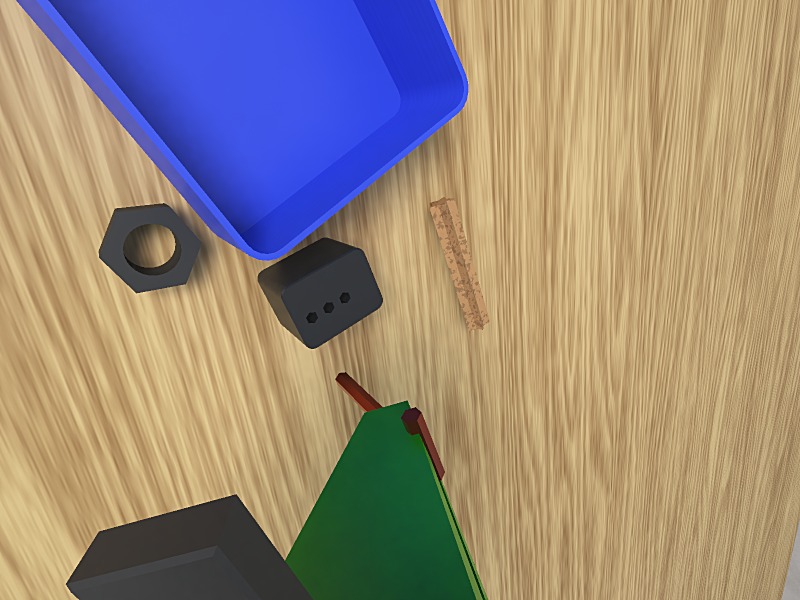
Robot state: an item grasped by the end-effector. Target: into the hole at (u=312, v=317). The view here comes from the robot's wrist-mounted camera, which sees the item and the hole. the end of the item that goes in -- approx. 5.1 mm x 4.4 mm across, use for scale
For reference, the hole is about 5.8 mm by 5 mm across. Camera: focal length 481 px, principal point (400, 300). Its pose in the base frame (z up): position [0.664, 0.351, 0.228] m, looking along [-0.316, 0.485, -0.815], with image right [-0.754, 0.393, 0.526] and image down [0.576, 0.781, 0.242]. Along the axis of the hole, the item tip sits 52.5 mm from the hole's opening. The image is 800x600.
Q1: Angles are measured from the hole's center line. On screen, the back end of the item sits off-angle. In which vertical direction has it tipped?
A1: Down

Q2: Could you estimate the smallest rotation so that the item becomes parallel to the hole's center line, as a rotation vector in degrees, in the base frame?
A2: [2, -1, 0]

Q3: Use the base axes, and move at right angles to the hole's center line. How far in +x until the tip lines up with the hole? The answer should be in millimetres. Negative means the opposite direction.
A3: -11.7

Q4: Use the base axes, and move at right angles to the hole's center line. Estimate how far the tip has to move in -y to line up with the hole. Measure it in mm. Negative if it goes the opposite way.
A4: -0.4

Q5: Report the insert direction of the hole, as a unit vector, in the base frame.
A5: [0.00, 0.00, -1.00]

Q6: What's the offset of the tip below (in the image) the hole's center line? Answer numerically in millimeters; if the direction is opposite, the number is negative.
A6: 5.0

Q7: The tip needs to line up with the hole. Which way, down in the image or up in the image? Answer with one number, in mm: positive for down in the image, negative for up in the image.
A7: -5.0

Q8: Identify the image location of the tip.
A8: (341, 378)

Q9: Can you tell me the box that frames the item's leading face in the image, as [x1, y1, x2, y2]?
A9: [334, 371, 347, 384]

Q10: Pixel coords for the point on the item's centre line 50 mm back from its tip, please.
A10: (422, 457)

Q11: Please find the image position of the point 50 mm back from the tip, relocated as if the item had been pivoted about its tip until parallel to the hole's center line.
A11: (423, 449)

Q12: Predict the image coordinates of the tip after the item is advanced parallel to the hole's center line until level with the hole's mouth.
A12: (289, 332)
